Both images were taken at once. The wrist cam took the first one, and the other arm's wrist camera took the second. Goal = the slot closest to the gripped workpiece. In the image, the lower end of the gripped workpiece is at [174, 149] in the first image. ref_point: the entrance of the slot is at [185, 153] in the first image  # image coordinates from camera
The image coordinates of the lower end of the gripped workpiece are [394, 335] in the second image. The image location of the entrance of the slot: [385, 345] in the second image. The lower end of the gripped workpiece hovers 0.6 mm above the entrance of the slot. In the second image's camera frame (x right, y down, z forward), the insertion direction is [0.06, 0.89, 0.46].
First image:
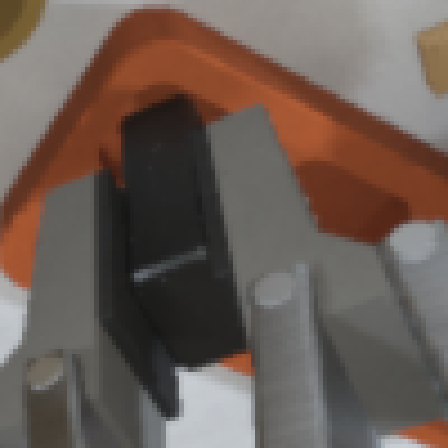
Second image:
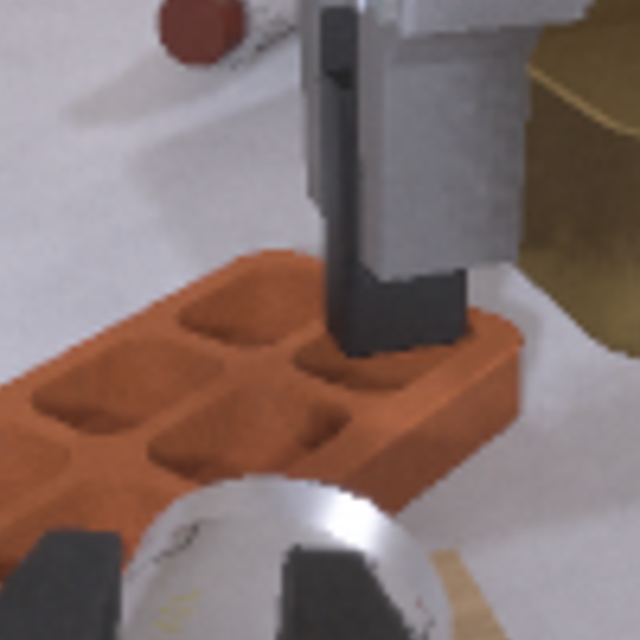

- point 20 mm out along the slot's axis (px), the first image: [201, 224]
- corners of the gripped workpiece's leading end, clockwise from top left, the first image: [120, 120], [184, 92], [226, 177], [166, 201]
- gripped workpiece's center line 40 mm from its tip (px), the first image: [195, 305]
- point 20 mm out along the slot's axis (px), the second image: [381, 227]
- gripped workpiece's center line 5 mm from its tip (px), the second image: [394, 306]
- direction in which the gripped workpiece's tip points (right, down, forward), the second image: [0.04, 0.91, 0.42]
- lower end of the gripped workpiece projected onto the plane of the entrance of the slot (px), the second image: [394, 339]
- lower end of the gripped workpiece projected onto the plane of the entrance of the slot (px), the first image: [174, 147]
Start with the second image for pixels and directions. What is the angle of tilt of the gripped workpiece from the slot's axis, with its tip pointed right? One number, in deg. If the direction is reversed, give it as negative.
-1
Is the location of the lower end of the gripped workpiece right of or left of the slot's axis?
right
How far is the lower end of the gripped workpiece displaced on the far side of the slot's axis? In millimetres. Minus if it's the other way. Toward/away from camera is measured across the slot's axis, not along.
1.8
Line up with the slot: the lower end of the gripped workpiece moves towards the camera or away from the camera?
towards
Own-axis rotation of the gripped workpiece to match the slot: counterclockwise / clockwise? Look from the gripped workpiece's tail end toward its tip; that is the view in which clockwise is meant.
counterclockwise
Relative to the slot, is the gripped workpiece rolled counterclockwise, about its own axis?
no
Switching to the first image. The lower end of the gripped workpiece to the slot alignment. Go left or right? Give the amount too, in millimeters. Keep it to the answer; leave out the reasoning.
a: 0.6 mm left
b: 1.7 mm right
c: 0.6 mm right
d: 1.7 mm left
b
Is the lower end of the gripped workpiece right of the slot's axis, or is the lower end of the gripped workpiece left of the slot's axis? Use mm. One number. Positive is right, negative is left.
-1.7
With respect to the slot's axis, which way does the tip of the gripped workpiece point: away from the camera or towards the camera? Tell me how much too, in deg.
away, 2 degrees
